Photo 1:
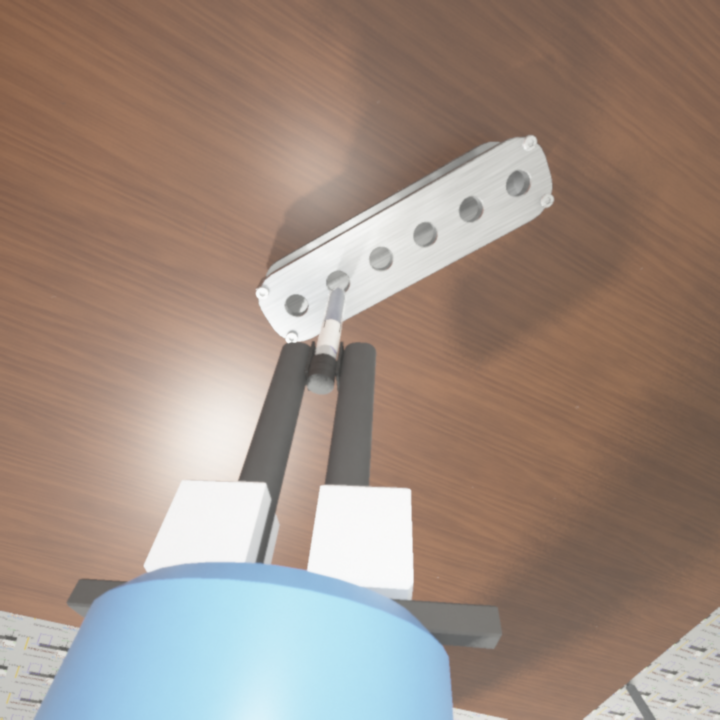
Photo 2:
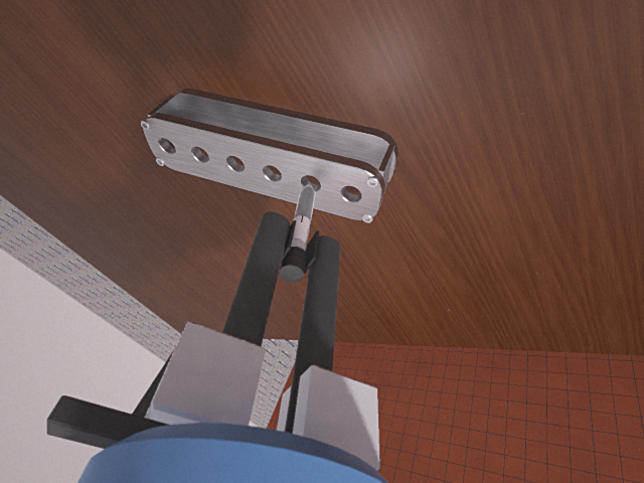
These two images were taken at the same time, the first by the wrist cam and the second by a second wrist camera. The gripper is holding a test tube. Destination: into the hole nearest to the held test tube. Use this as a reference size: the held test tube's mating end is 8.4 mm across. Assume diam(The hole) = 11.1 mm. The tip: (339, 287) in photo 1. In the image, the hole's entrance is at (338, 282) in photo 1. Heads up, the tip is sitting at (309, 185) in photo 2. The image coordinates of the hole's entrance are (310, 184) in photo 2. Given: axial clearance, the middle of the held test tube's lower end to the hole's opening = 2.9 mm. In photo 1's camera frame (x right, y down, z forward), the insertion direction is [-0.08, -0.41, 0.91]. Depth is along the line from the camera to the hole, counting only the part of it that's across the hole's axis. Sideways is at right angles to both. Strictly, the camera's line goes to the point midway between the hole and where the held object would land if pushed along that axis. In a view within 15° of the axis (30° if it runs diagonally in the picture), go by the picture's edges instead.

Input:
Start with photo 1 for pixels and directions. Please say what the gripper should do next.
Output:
Tilt the test tube's rear end 9.0° right and 16.2° up in the image, pivoting on its tip. Shift the test tube 1.4 mm up in the image. Then guide it straight in.
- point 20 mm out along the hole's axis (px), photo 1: (340, 293)
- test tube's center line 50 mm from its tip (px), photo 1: (326, 353)
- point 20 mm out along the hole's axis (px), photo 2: (296, 208)
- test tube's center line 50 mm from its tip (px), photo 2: (297, 246)
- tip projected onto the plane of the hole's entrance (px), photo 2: (311, 182)
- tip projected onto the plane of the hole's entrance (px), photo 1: (339, 285)
